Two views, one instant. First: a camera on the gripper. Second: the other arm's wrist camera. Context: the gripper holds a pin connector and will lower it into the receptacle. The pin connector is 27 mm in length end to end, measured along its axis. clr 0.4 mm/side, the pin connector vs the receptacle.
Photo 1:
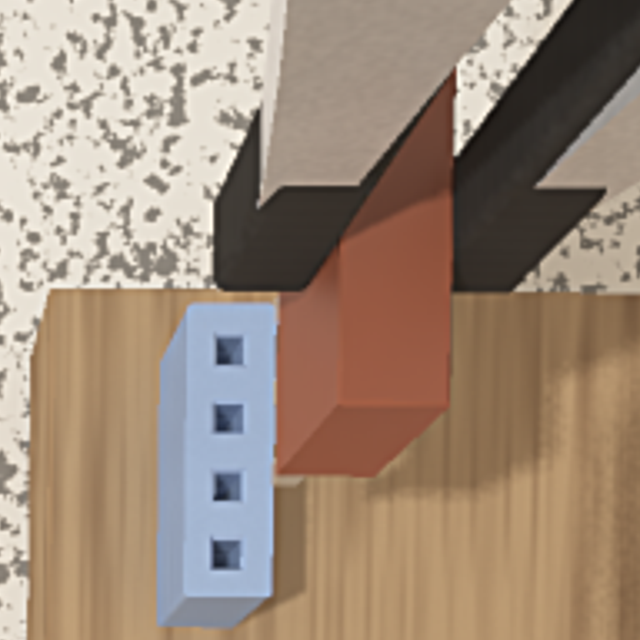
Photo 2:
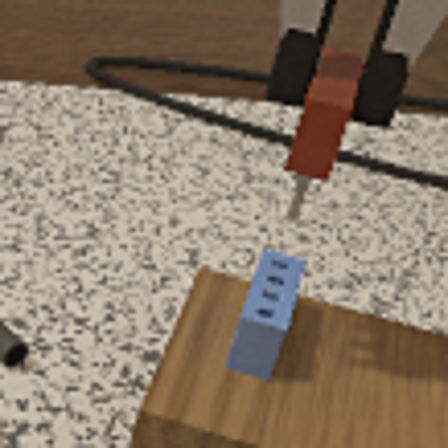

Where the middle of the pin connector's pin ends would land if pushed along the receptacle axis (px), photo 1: (221, 445)
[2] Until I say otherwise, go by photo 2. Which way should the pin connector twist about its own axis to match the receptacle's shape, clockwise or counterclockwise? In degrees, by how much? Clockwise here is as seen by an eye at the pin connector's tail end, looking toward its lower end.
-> 0 degrees
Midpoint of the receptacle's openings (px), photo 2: (274, 287)
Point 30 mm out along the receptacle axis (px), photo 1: (321, 325)
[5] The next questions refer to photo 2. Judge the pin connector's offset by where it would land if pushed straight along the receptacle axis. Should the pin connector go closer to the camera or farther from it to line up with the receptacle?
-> Closer
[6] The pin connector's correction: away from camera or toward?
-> Toward the camera.
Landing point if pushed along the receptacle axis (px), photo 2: (270, 284)
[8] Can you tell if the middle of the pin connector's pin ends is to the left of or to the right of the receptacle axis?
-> Left
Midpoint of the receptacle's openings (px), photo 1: (229, 450)
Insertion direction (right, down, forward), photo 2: [-0.13, 0.79, 0.60]
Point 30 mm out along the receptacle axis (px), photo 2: (313, 167)
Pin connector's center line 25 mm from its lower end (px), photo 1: (389, 206)
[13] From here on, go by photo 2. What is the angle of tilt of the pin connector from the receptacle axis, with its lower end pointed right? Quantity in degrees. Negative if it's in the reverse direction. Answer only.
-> 0
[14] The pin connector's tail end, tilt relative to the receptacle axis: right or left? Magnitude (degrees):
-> 0 degrees
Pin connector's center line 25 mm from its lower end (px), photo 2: (335, 84)
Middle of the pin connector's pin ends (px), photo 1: (286, 353)
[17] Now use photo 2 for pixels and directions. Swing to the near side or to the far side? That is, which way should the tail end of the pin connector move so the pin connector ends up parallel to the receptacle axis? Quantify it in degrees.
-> 0 degrees
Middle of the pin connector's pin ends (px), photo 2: (299, 194)
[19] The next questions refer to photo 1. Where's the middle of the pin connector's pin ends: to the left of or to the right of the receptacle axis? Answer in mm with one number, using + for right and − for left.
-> -1
